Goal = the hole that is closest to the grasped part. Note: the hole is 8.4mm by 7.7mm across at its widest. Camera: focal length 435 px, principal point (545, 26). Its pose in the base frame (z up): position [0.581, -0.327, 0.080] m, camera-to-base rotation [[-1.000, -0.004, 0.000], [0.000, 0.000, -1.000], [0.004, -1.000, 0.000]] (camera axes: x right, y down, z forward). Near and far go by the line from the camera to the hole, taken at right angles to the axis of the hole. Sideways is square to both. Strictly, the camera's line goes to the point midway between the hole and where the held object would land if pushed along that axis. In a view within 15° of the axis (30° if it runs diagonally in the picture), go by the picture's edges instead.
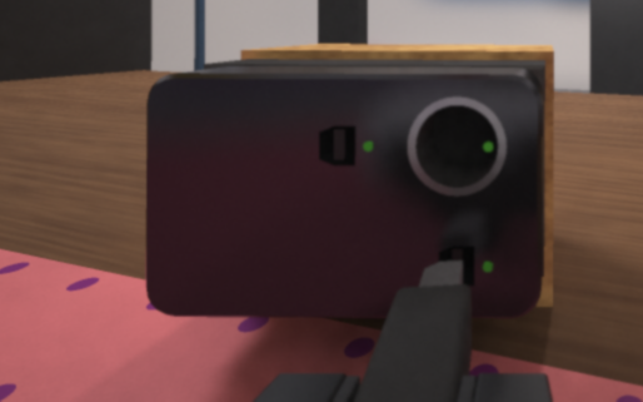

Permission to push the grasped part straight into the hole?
No. Tilt the grasped part's back end 5° left, pivoting on its tip. Shift the grasped part 1.3 mm right. Then guide it straight in.
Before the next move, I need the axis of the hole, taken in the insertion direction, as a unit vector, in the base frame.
[0.00, -1.00, 0.00]
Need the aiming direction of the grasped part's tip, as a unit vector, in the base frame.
[0.10, -1.00, 0.00]
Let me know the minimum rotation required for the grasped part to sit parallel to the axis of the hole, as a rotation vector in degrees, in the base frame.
[0, 0, -6]
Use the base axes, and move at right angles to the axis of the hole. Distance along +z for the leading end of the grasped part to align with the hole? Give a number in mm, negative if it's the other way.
-0.1
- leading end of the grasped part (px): (443, 281)
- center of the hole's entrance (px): (456, 266)
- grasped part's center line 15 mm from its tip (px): (431, 335)
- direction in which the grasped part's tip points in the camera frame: [-0.10, 0.00, 1.00]
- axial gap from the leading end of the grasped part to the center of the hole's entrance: 5.5 mm
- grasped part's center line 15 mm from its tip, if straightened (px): (422, 335)
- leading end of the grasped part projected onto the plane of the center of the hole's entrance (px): (449, 265)
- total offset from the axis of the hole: 1.4 mm
